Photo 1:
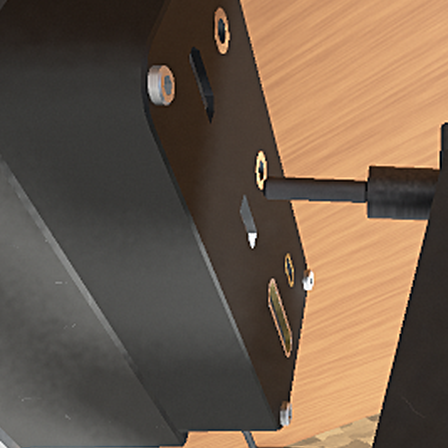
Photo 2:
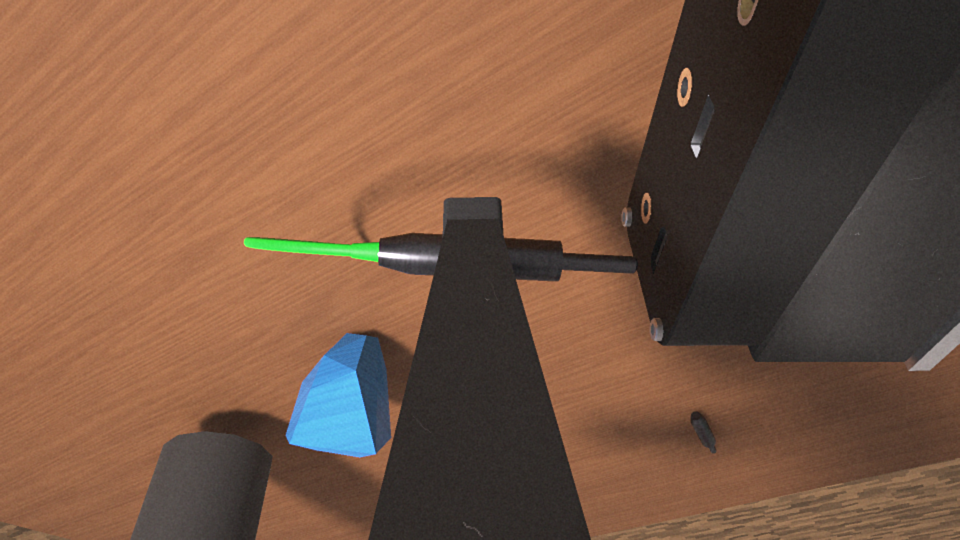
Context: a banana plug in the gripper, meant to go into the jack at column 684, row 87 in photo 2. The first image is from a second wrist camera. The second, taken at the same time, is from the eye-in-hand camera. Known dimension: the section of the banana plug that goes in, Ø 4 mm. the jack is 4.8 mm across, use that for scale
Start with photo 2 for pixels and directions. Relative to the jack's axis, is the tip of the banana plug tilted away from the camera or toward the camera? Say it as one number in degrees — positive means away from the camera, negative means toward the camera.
2.3
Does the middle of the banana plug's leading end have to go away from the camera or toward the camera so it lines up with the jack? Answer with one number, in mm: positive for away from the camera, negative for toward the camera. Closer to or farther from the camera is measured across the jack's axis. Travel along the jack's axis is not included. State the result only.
6.5
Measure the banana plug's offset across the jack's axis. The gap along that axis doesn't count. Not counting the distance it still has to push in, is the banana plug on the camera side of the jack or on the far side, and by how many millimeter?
On the camera side, 6.5 mm.
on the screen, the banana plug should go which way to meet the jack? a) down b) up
b
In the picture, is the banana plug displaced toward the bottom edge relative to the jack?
Yes
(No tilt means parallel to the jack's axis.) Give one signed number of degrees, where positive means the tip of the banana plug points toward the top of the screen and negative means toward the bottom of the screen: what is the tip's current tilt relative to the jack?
-3.1
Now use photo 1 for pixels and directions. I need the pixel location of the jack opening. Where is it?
(261, 170)
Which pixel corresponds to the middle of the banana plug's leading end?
(264, 187)
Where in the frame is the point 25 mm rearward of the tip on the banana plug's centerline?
(408, 193)
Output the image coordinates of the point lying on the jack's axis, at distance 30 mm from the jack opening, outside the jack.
(393, 170)
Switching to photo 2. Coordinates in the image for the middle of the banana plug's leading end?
(635, 265)
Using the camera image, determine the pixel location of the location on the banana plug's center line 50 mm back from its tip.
(416, 253)
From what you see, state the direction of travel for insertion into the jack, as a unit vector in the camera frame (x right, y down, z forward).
[1.00, 0.00, 0.03]
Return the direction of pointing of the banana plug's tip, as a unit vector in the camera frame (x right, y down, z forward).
[1.00, 0.05, 0.08]
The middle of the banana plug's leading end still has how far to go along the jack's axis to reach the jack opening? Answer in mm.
11.2 mm
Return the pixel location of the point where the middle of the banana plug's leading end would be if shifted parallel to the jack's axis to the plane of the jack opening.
(684, 265)
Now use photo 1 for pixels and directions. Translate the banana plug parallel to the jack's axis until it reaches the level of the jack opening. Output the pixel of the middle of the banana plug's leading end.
(199, 187)
